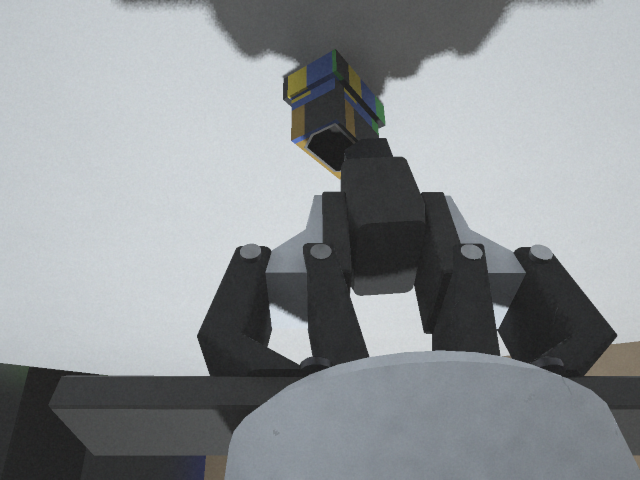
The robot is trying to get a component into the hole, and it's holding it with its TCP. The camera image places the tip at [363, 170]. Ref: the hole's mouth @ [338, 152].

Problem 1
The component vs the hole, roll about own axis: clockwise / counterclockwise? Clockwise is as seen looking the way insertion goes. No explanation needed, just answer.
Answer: Clockwise
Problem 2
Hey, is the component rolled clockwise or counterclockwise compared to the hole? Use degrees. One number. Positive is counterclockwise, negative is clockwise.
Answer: -35.9
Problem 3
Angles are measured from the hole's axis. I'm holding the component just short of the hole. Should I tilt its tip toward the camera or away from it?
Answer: Toward the camera.
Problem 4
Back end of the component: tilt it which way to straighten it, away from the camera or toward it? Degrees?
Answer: Away from the camera, 22.0°
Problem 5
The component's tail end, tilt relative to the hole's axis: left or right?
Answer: Right
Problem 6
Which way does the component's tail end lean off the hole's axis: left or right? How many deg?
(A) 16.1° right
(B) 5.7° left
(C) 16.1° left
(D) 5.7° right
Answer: D
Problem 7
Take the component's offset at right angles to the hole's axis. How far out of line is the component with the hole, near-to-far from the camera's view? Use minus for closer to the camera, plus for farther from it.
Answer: +2.1 mm
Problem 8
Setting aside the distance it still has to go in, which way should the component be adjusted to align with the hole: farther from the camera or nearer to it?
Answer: Nearer
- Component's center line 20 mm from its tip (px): [373, 210]
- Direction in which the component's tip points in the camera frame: [-0.08, -0.68, 0.73]
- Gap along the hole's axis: 6.2 mm
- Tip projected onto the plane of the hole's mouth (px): [362, 154]
